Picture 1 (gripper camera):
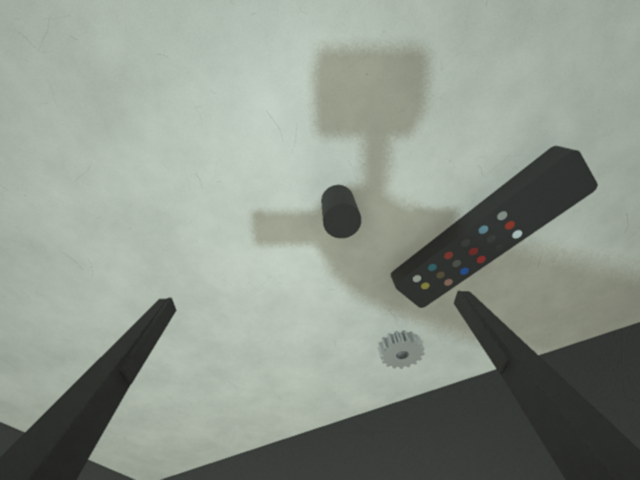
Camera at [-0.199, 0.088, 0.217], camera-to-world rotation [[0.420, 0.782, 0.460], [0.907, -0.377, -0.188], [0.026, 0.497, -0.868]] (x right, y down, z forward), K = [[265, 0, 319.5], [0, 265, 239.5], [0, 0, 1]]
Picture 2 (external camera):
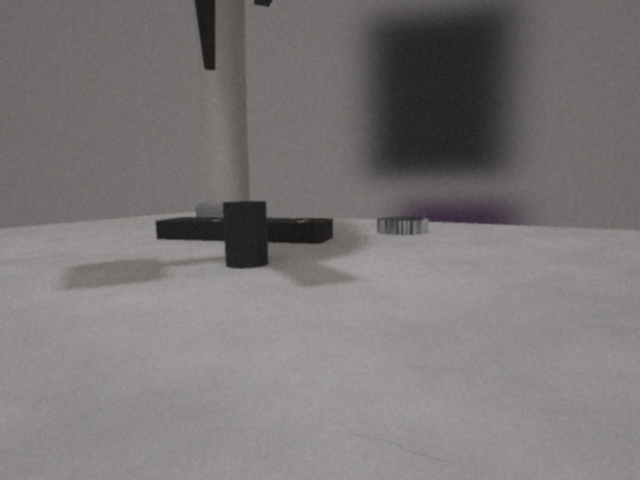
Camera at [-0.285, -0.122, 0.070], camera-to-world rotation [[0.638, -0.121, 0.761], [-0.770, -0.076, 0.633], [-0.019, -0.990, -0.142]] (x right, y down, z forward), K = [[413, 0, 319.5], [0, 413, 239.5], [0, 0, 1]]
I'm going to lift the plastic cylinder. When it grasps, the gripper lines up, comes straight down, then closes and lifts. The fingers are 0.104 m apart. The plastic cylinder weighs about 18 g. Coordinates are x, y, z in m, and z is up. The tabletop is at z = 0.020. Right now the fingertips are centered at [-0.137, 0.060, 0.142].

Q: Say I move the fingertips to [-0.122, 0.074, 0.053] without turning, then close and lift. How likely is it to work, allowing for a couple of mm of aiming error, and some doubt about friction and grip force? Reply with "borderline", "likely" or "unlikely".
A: likely

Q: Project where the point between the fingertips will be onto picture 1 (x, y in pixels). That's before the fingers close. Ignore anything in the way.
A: [343, 217]

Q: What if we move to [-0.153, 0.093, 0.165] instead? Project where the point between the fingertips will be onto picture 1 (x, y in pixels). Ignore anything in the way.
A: [413, 276]

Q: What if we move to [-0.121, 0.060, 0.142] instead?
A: [333, 326]

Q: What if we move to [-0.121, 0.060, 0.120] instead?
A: [331, 288]

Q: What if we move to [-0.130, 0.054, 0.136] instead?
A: [311, 305]
